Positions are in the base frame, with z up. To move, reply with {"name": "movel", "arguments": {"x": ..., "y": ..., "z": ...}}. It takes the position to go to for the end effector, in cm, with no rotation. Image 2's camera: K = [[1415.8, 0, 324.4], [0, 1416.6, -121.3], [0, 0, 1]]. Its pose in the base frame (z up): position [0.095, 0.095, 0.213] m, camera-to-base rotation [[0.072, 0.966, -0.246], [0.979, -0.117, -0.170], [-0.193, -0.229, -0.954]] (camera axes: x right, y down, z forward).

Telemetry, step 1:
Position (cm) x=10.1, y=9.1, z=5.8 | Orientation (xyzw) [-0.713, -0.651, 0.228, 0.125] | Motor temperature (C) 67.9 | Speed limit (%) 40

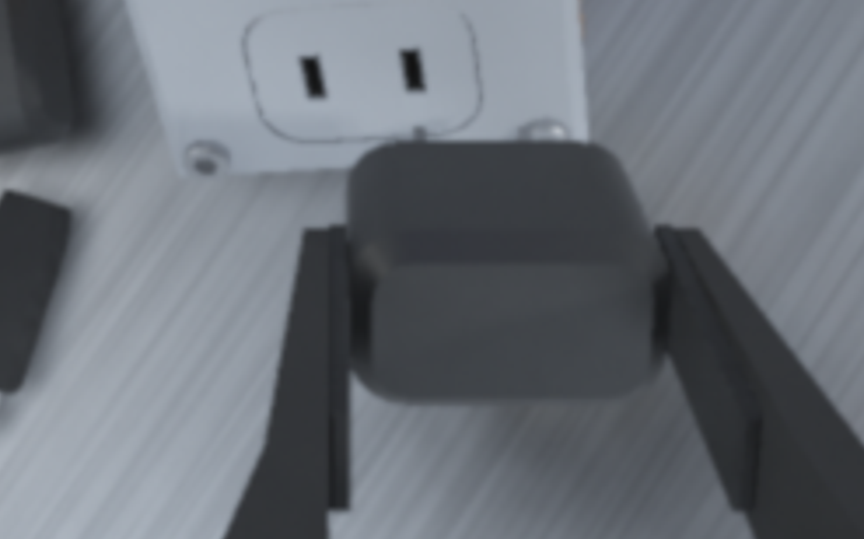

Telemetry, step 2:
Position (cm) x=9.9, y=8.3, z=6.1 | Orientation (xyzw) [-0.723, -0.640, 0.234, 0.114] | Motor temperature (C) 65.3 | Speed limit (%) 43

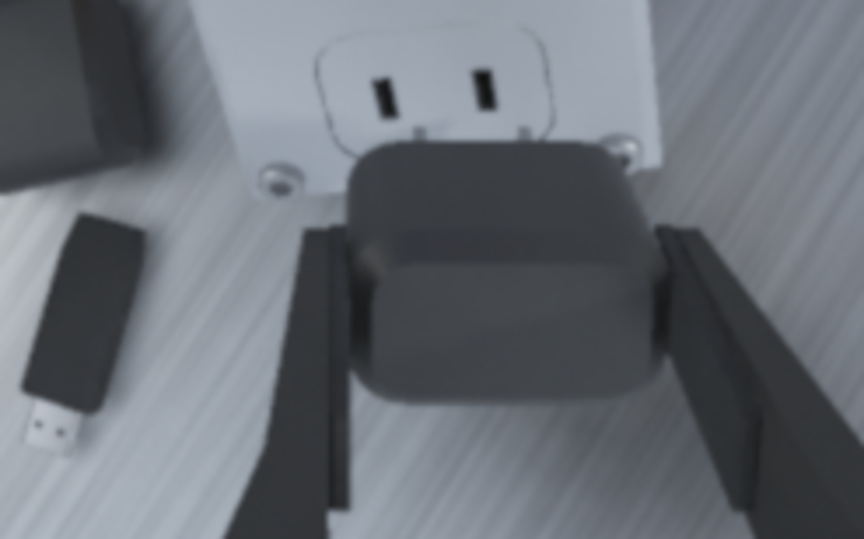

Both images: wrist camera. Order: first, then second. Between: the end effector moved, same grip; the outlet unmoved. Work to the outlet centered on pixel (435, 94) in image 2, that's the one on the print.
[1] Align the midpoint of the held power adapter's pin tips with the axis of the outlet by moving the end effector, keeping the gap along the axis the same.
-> {"name": "movel", "arguments": {"x": 9.8, "y": 7.9, "z": 6.2}}
